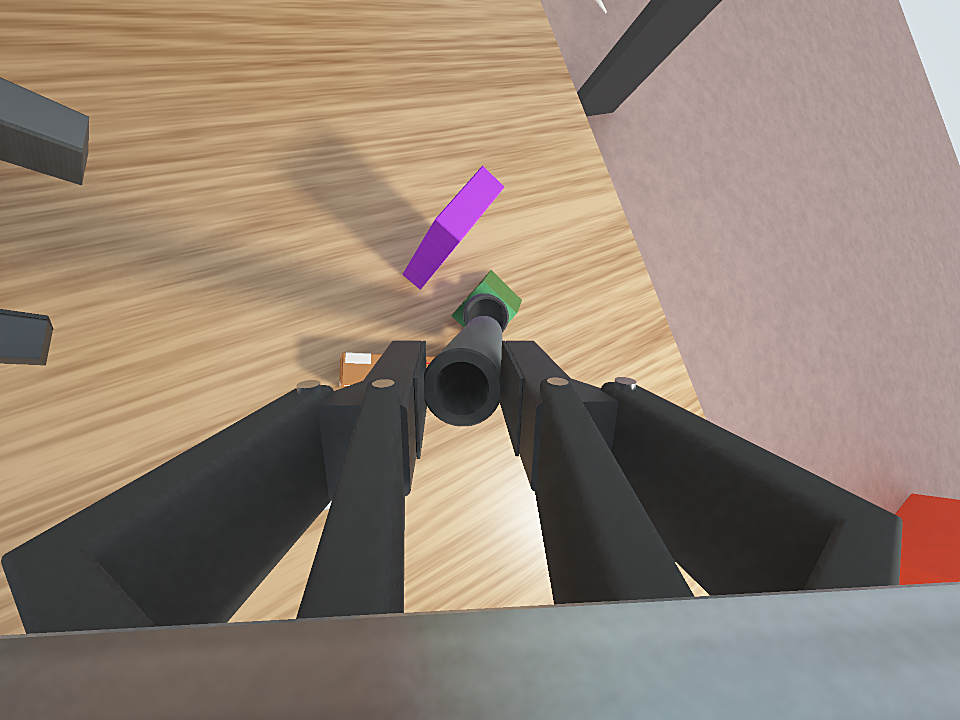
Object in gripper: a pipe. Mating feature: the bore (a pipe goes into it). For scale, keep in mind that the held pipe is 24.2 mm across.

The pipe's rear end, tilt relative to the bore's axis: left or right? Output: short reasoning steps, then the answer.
Tip at [483, 334]
50 mm back along its center line: [479, 345]
If it were straight, that would be at [491, 349]
The difference has a component of 12.6 px left
At about 1.92 px/mm, that's 12.6 / 1.92 = 6.6 mm
Its rear end leans asin(6.6 / 50) = 8° that way, so its tip points right
So: Left
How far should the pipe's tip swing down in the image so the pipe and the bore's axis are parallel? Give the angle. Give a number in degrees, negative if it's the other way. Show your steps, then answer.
Tip at [483, 334]
50 mm back along its center line: [479, 345]
If it were straight, that would be at [491, 349]
The difference has a component of 3.6 px up in the image
At about 1.89 px/mm, that's 3.6 / 1.89 = 1.9 mm
Its rear end leans asin(1.9 / 50) = 2° that way, so its tip points down in the image
So: -2
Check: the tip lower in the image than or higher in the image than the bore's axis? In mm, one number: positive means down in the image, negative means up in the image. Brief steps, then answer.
Tip at [483, 334], bore at [486, 317]
Gap along the axis ≈ 11.3 mm
Pushed straight in, it lands at [482, 331]
Its miss has a component of 14.4 px down in the image
Scale that way ≈ 1.48 px/mm
Offset = 14.4 / 1.48 = 9.7 mm
So: +9.7
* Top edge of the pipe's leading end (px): [483, 315]
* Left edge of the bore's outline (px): [468, 317]
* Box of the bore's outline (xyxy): [468, 299, 504, 335]
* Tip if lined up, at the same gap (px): [488, 319]
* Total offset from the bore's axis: 10.2 mm
